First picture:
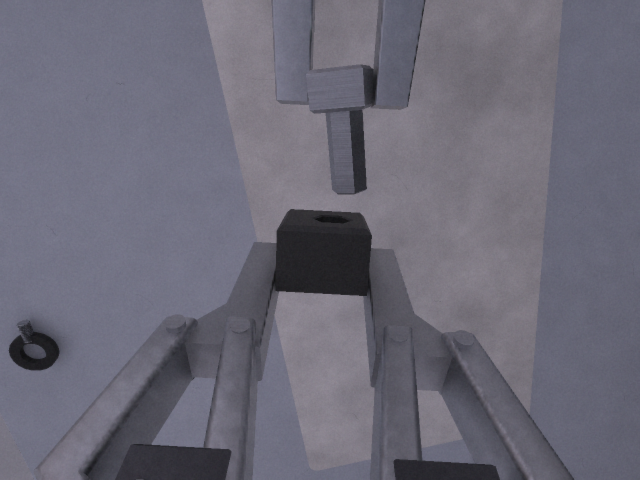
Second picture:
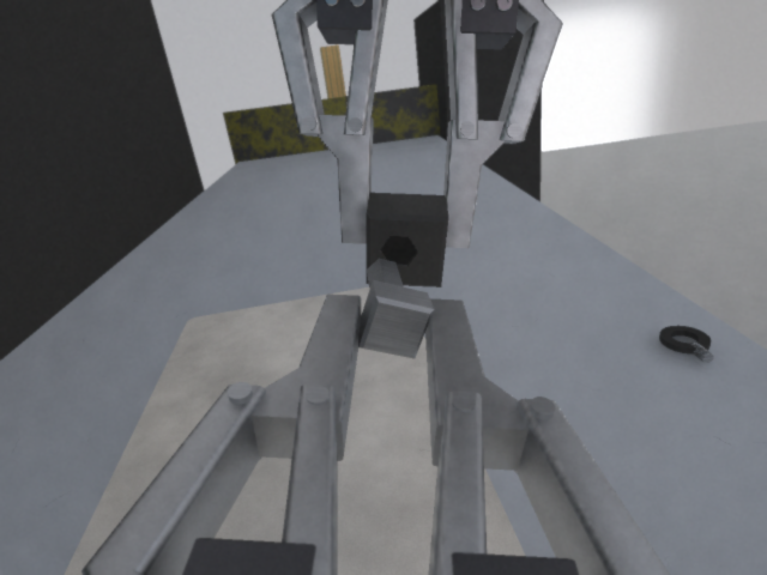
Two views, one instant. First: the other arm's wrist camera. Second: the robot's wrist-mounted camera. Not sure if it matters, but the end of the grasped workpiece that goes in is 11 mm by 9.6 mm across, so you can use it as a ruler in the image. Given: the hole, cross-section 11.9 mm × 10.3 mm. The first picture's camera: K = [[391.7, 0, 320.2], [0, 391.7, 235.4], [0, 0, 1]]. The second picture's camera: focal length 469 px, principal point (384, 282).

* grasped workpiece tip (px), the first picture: (349, 190)
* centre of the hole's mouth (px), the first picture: (332, 218)
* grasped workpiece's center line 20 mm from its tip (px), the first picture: (344, 123)
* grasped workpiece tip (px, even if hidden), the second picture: (382, 273)
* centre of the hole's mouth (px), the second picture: (398, 251)
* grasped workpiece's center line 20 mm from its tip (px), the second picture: (389, 302)
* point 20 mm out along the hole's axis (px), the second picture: (397, 283)
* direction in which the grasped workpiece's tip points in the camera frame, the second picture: [-0.10, -0.43, 0.90]
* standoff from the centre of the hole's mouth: 0.008 m
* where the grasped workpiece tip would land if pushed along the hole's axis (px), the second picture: (384, 260)
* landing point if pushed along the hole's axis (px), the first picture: (347, 217)

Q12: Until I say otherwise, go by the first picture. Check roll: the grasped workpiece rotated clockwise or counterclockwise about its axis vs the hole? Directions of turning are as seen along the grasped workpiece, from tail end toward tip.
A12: clockwise

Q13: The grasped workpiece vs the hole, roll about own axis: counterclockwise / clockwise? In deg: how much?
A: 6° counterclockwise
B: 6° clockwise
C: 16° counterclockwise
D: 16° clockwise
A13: D

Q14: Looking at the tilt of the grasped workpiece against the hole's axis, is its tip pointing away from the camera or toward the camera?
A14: away

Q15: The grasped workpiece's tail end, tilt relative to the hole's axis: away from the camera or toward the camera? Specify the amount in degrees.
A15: 7° toward

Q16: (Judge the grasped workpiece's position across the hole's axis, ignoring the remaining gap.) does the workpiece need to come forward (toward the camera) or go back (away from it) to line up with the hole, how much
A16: forward, 4 mm

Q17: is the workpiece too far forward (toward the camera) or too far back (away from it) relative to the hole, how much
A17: too far back, 4 mm

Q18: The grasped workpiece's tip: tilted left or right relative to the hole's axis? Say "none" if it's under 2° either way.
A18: right
